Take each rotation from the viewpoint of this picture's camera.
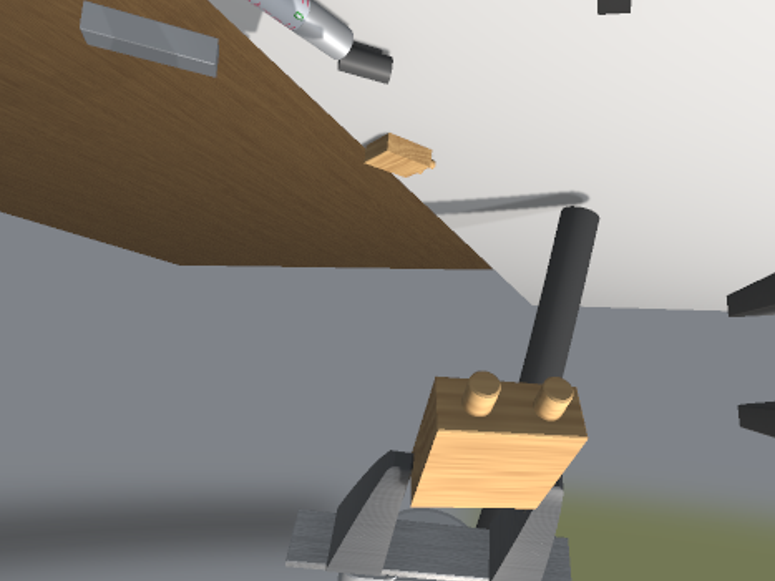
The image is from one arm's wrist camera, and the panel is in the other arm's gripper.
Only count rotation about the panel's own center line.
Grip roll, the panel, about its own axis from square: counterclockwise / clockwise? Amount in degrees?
6° counterclockwise
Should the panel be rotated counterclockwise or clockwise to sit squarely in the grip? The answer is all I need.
clockwise
